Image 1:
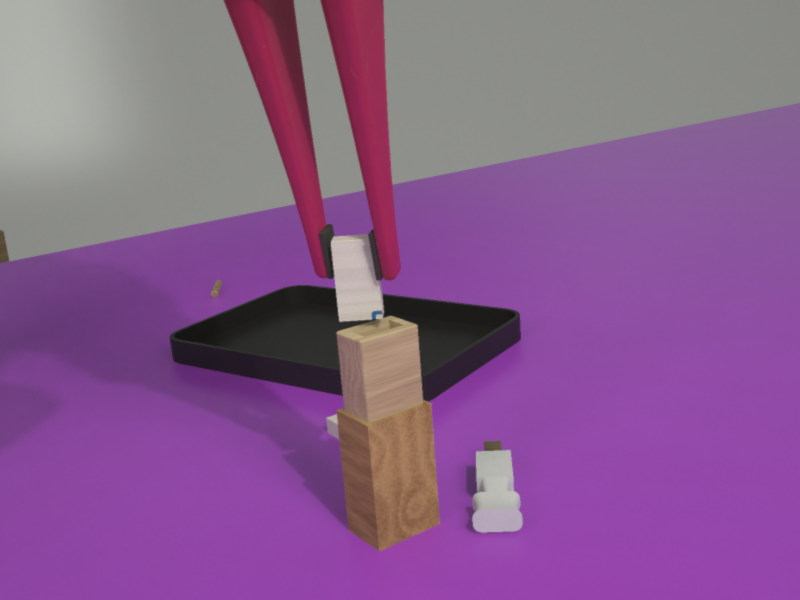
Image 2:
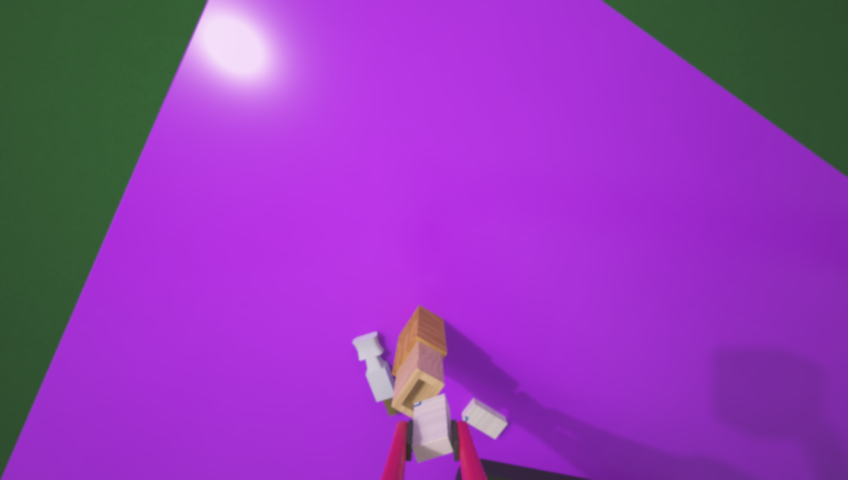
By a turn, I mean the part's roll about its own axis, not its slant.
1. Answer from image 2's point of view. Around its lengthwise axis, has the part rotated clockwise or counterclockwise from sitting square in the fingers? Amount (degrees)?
20 degrees counterclockwise
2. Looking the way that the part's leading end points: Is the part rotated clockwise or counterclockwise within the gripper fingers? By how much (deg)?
20 degrees counterclockwise
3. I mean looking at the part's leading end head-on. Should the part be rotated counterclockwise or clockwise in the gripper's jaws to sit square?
Counterclockwise
